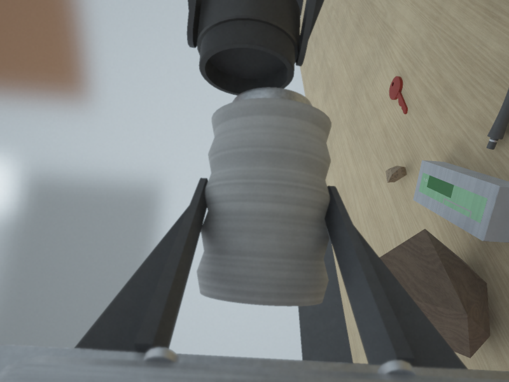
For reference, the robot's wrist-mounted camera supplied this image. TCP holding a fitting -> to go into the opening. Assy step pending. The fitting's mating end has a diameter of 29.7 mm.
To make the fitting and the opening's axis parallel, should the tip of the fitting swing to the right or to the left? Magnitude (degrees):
0.4° left
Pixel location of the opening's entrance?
(246, 74)
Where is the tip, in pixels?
(271, 107)
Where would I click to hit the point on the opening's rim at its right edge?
(288, 76)
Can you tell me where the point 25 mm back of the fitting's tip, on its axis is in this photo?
(267, 175)
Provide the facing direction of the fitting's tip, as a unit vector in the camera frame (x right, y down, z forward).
[0.06, -0.98, 0.19]
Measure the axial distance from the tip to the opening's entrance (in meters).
0.0123
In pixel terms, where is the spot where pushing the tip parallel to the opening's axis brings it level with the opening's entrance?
(273, 76)
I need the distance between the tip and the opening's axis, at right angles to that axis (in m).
0.0098
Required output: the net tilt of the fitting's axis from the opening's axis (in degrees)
0.4
